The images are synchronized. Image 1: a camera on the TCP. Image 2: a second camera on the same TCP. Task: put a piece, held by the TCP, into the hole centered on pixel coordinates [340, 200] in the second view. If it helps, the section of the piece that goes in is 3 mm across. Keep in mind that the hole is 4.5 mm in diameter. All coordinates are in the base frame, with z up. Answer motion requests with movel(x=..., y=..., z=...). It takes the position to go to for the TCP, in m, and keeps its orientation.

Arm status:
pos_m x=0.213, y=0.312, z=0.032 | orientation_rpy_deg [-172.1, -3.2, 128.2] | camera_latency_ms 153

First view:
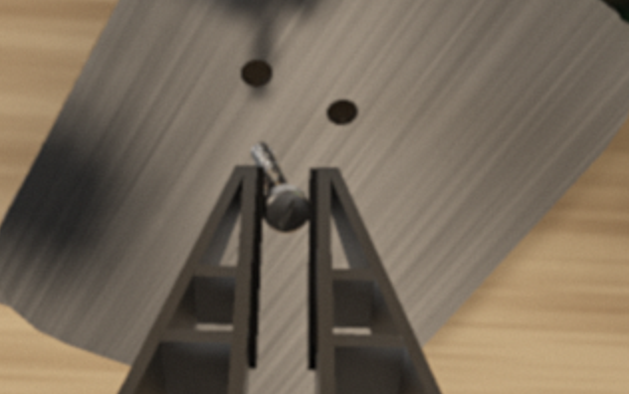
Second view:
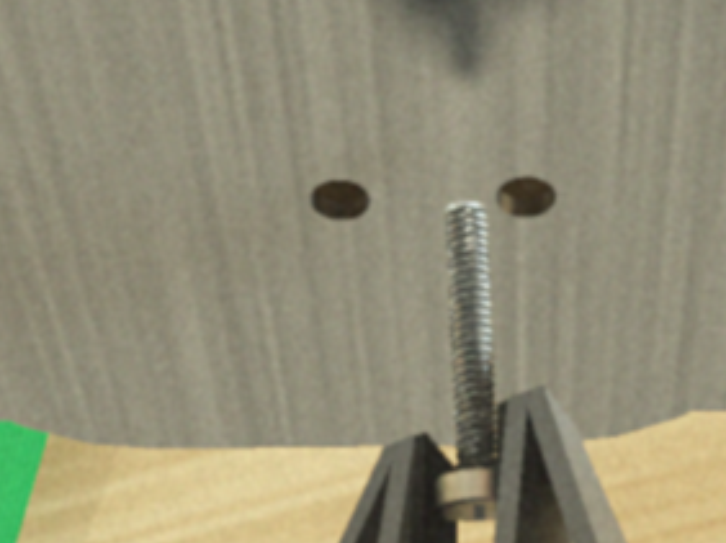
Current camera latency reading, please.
153 ms

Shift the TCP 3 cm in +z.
movel(x=0.213, y=0.312, z=0.062)

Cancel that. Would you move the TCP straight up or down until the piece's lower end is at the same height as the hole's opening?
movel(x=0.213, y=0.312, z=0.025)
